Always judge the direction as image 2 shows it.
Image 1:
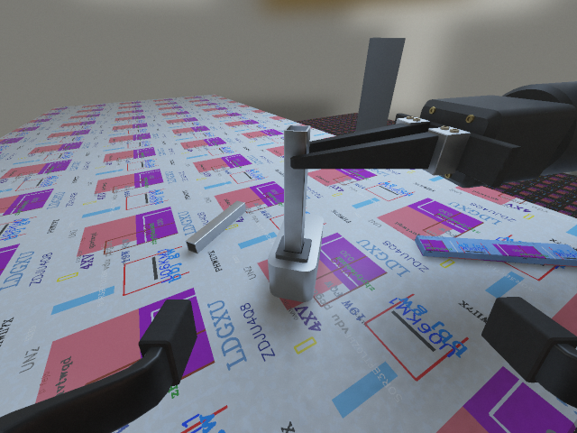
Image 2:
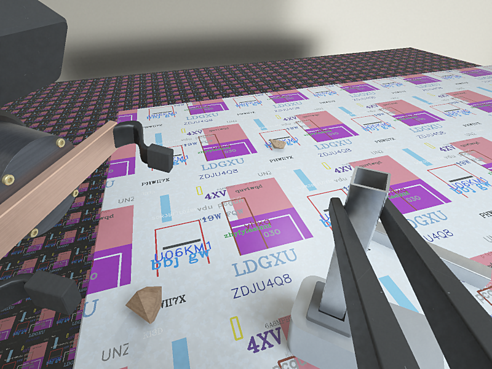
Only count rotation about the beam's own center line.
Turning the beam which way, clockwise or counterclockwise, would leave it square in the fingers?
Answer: counterclockwise
